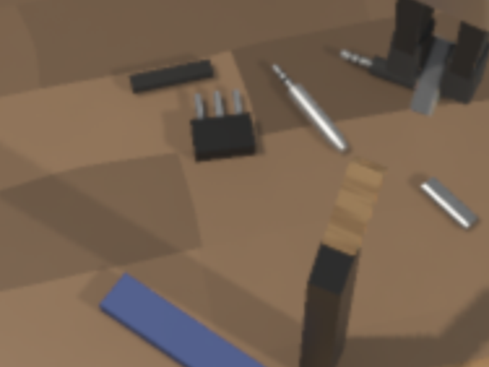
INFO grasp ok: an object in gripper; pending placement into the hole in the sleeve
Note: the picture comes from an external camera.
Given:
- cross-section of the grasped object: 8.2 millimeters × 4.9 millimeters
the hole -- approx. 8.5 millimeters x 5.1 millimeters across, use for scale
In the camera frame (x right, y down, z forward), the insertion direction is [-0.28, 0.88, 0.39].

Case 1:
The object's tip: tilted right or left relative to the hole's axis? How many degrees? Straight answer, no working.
right, 1°
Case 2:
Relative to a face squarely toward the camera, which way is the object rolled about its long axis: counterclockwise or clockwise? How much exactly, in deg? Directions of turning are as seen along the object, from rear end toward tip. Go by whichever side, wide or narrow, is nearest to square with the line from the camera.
Hard to tell from this view: somewhere between 48° clockwise and 1° clockwise. A closer look or another angle would help.
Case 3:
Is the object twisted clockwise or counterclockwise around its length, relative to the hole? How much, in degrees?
Hard to tell from this view: somewhere between 37° clockwise and 10° counterclockwise. I'd look again from closer, or from another side.
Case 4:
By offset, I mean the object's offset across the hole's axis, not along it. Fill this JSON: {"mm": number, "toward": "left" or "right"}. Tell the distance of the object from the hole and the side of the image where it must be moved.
{"mm": 10, "toward": "left"}
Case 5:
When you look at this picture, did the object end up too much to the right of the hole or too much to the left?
right
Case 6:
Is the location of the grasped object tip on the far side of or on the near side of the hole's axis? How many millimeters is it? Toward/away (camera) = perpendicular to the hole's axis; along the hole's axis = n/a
Hard to tell from this view: probably between 1 mm to the near side and 10 mm to the far side. A closer look or another angle would help.
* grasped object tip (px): (420, 111)
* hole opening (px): (368, 164)
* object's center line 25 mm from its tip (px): (444, 39)
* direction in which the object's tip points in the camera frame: [-0.26, 0.89, 0.38]
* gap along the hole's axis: 20 mm
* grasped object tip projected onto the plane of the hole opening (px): (400, 168)
